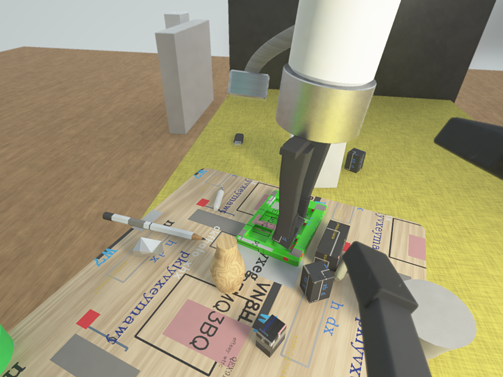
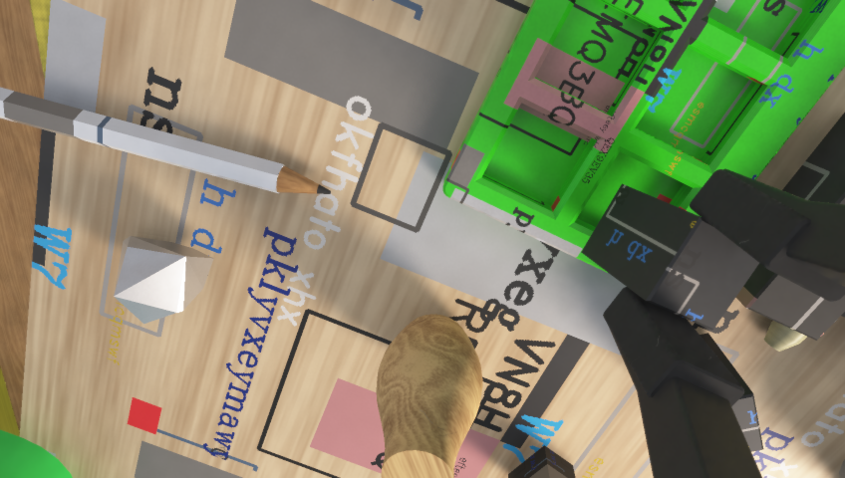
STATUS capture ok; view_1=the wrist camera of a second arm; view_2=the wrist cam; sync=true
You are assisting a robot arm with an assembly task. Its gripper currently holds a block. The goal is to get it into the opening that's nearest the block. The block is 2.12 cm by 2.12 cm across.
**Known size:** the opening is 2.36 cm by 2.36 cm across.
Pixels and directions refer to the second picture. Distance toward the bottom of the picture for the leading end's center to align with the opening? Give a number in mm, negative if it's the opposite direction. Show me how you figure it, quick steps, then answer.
Leading end at (629, 232), opening at (633, 207)
Gap along the axis ≈ 6.7 mm
Pushed straight in, it lands at (622, 223)
Its miss has a component of 16.8 px toward the bottom of the picture
Scale that way ≈ 3.29 px/mm
Offset = 16.8 / 3.29 = 5.1 mm
Answer: -5.1

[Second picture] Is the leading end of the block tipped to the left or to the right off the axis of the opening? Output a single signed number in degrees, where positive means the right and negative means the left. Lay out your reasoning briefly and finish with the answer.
Leading end at (629, 232)
30 mm back along its center line: (705, 275)
If it were straight, that would be at (665, 283)
The difference has a component of 39.8 px to the right
At about 4.65 px/mm, that's 39.8 / 4.65 = 8.6 mm
Its rear end leans asin(8.6 / 30) = 17° that way, so its leading end points to the left
Answer: -17

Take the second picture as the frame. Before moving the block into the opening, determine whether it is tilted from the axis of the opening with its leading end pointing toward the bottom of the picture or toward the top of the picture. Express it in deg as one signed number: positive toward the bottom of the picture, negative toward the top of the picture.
3

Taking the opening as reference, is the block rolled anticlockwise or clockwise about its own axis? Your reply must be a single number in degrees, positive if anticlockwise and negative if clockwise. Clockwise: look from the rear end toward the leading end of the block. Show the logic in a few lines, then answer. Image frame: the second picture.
Across its leading end, its midline runs from (610, 263) to (648, 200)
Matched to the opening, that would run from (611, 263) to (647, 199)
So it's rolled about 2° clockwise
Answer: -2

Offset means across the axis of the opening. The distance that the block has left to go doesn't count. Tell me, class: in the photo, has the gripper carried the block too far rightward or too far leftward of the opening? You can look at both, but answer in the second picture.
It has carried it too far leftward.
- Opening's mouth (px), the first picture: (284, 240)
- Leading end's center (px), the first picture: (283, 239)
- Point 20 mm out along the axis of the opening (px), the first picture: (285, 227)
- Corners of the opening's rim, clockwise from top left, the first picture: (278, 231), (297, 238), (290, 251), (270, 243)
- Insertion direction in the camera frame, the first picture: [-0.02, 0.82, 0.57]
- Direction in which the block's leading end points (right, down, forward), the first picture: [-0.30, 0.80, 0.51]
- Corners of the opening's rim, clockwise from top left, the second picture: (621, 152), (694, 189), (644, 257), (575, 224)
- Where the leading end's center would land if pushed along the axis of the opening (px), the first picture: (282, 244)
